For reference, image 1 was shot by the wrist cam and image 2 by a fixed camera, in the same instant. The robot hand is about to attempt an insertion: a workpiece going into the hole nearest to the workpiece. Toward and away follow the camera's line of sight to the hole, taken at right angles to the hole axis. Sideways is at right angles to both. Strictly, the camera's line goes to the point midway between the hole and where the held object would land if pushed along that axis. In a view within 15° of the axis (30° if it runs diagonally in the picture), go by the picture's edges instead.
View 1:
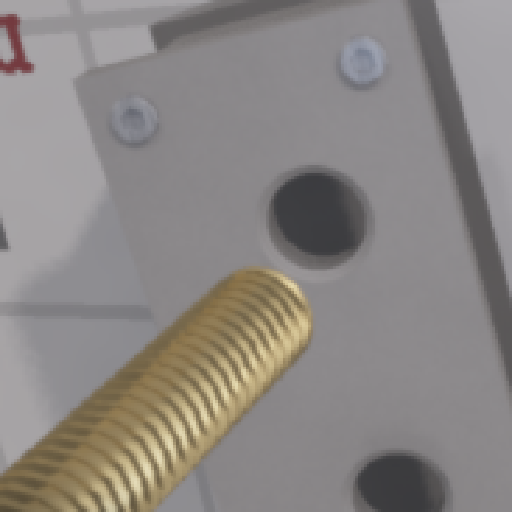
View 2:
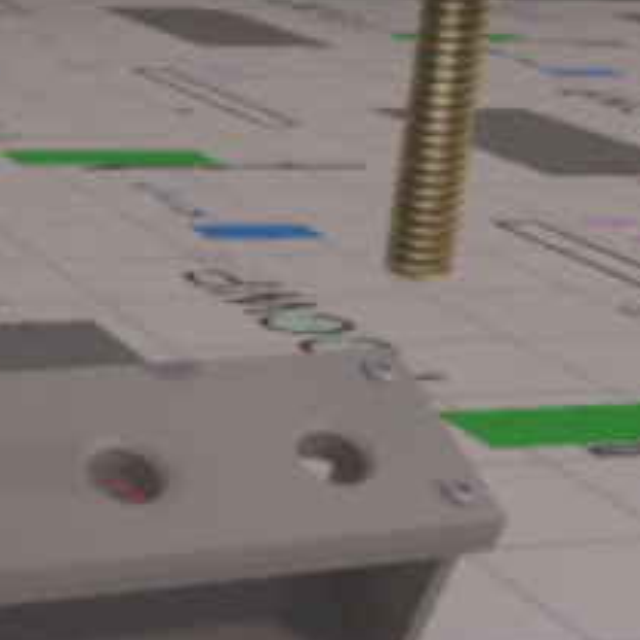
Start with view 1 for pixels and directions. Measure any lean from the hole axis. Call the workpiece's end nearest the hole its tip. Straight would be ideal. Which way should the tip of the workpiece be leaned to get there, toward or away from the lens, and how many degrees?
Away from the lens, 13°
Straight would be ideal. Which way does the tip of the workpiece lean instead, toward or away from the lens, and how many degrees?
Toward the lens, 13°
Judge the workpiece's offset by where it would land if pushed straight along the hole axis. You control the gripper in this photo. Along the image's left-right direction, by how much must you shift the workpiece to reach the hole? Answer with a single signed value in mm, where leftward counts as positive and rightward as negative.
-0.6 mm
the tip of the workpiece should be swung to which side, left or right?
left
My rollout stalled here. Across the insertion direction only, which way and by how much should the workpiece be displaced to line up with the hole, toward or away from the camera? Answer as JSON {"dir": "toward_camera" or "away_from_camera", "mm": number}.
{"dir": "away_from_camera", "mm": 0.7}
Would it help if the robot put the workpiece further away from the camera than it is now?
Yes
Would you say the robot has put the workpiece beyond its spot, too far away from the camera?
No
